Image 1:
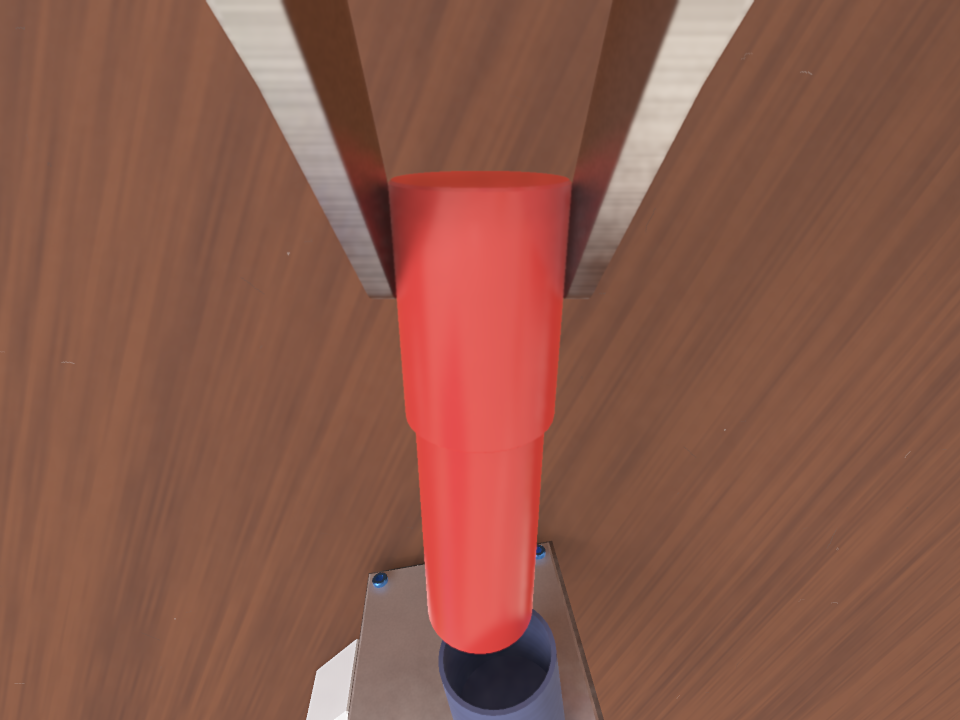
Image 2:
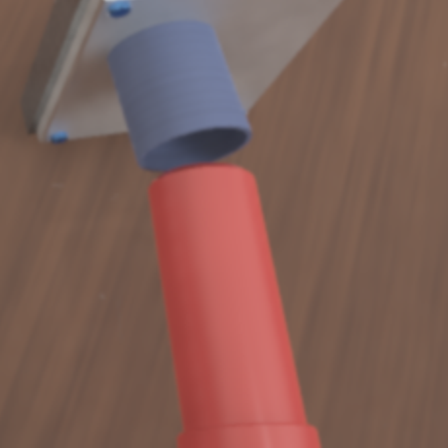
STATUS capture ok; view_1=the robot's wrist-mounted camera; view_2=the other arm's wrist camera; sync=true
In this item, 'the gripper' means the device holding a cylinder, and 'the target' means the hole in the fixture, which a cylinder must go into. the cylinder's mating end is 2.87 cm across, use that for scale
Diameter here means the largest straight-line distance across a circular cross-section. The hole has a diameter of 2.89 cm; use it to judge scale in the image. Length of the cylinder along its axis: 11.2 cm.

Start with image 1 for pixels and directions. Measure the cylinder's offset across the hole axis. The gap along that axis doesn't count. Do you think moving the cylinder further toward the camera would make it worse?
No
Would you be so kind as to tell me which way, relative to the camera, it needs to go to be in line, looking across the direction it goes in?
Toward the camera
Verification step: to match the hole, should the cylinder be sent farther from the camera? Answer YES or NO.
NO
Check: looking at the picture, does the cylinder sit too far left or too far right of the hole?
Too far left
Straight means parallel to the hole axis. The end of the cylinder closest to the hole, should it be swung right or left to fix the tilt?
It should be swung right.
